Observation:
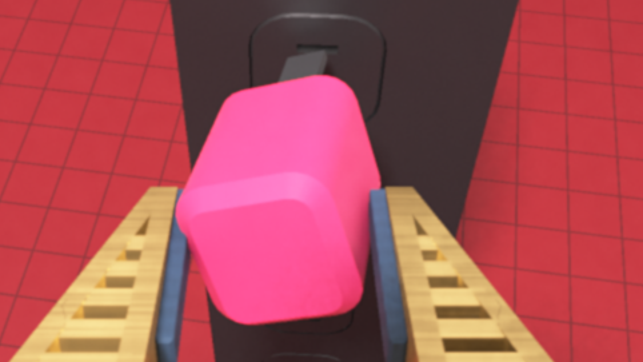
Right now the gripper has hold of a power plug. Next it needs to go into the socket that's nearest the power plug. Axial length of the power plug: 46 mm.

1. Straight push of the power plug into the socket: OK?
Not yet. Swing the power plug's tail end 7 deg right and 19 deg farther from the camera, pivoting on its tip. Turn it 20 deg clockwise, as seen from its tail end. Move the power plug 2.2 mm farther from the camera. Then push it straight in.
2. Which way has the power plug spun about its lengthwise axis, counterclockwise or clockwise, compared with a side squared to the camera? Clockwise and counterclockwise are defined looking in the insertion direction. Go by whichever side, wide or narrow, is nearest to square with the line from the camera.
counterclockwise
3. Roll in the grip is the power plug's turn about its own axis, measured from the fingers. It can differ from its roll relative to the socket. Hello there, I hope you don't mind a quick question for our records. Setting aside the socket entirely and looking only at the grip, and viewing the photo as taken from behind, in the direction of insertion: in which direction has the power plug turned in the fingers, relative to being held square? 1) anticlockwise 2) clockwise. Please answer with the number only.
1
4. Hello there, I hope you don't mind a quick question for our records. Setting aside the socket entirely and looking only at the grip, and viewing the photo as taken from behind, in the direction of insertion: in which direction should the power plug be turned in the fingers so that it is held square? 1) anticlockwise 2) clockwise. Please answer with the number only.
2
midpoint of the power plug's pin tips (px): (318, 91)
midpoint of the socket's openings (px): (316, 75)
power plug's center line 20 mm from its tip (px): (299, 155)
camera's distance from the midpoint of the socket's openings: 16.5 cm
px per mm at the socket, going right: 5.9
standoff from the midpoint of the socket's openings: 5.5 mm
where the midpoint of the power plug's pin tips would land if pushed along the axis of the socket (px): (319, 66)
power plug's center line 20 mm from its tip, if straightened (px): (315, 188)
